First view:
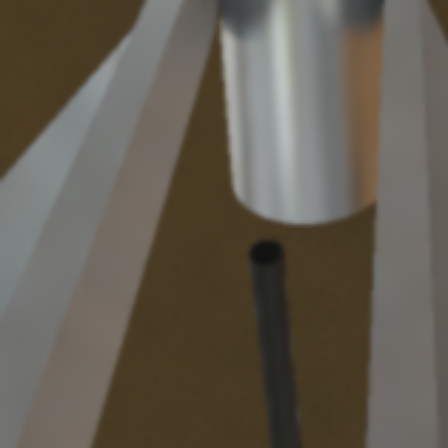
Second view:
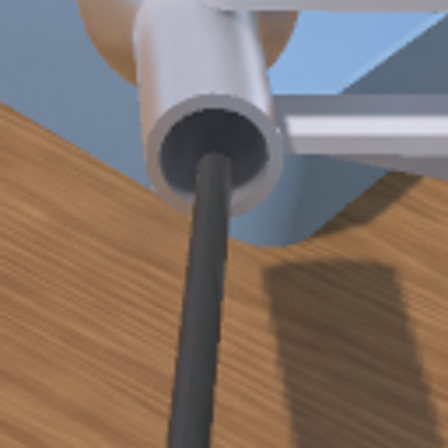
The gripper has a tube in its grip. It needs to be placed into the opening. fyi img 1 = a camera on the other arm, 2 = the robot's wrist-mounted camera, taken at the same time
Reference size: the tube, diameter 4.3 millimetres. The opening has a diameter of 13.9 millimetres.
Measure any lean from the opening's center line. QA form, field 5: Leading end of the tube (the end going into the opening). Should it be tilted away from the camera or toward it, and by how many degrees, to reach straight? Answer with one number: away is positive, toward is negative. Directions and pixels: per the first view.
8°

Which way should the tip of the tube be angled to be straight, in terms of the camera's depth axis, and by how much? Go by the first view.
Away from the camera, 8°

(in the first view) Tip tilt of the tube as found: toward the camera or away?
As found, the tip is tilted 8° toward the camera.

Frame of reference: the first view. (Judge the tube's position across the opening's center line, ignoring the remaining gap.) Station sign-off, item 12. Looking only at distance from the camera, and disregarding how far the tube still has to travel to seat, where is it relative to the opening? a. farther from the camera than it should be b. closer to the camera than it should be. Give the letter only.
a

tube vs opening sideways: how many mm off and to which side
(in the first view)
5.7 mm, left
